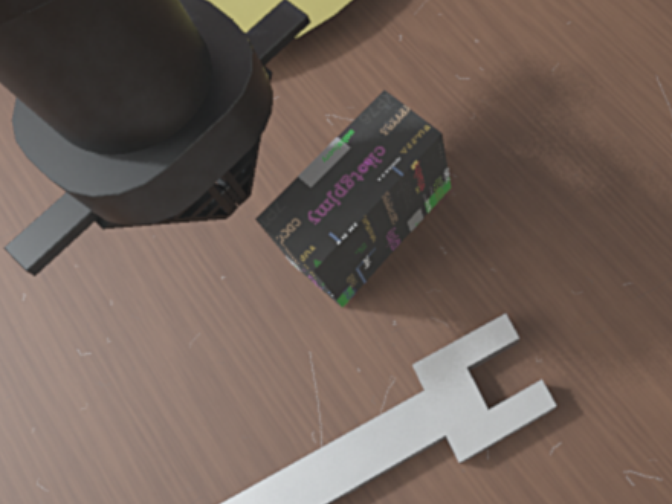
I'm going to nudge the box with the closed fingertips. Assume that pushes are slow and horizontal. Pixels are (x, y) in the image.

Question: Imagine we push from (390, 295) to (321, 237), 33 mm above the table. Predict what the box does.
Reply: It slides, and turns clockwise by about 20° (seen from above).
